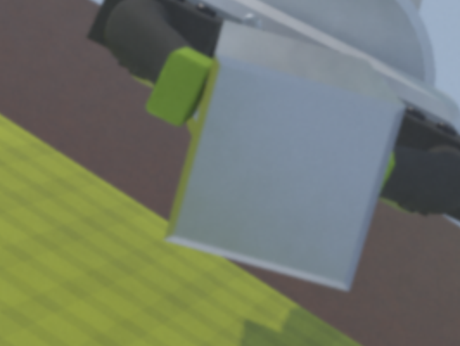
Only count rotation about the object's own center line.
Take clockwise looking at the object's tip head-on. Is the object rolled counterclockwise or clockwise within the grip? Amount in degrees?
counterclockwise, 10°
